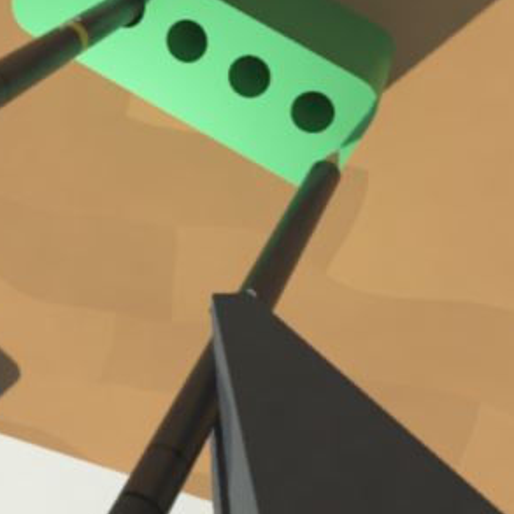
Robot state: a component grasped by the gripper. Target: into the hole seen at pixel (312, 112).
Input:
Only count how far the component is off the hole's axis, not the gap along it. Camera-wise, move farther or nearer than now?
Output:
Nearer
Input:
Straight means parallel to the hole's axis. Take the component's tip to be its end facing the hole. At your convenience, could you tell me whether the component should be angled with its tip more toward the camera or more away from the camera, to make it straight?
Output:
Away
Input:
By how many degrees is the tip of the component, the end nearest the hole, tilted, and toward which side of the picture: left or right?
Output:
4° to the right
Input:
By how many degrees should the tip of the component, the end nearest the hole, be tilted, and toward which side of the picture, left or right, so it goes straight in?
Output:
4° to the left
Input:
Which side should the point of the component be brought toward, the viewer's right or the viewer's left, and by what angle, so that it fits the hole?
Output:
The viewer's left, 4°
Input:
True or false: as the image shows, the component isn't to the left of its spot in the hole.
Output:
True
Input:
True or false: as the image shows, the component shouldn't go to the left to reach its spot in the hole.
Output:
False
